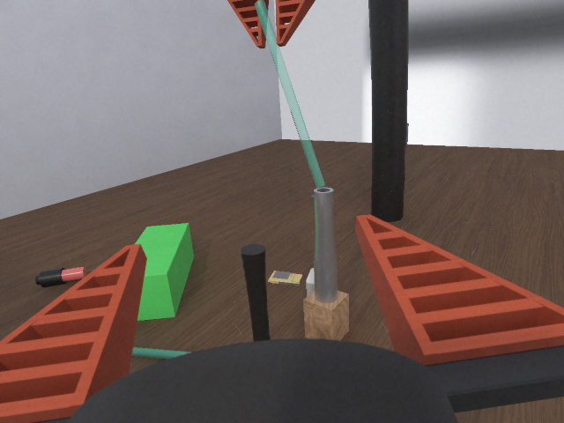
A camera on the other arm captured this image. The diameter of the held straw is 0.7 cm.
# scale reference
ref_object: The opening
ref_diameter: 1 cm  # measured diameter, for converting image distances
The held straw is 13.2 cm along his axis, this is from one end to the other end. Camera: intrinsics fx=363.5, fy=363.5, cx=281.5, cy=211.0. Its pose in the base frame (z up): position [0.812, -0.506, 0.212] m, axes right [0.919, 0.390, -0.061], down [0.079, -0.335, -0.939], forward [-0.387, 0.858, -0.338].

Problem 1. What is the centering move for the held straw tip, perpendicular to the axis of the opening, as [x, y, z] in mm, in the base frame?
[1.4, 2.7, 0.0]
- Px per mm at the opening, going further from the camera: 0.4
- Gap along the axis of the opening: 3.9 mm
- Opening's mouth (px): [323, 190]

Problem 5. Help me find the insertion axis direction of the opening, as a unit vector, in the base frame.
[0.00, 0.00, -1.00]

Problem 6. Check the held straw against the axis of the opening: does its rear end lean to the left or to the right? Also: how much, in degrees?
Left, 16.6°

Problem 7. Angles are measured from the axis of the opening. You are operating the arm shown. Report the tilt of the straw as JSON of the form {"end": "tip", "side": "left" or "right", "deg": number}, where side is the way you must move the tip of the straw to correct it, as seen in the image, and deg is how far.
{"end": "tip", "side": "left", "deg": 16.6}
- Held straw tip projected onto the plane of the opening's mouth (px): [320, 191]

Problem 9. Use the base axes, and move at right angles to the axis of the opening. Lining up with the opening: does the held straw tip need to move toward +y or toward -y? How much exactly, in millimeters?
+y, 2.7 mm

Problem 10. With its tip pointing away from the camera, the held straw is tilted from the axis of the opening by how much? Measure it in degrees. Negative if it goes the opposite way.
-4.6

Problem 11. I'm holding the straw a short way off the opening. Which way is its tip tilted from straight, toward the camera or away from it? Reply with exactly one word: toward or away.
toward
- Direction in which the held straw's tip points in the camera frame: [0.34, 0.92, 0.22]
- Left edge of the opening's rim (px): [317, 190]
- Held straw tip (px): [320, 186]

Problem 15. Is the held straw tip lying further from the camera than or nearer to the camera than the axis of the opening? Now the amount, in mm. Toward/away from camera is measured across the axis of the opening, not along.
Can't tell exactly from this view: probably between 7.0 mm nearer and 5.0 mm further. A closer look or another angle would help.
